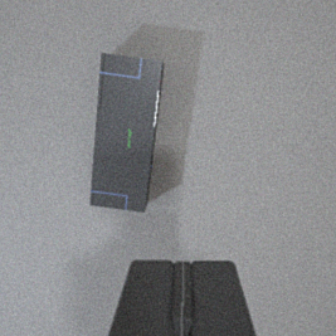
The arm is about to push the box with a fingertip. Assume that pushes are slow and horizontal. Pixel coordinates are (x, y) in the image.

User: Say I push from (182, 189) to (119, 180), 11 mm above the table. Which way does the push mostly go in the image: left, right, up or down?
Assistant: left

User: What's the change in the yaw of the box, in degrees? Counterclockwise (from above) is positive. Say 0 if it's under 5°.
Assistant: -31
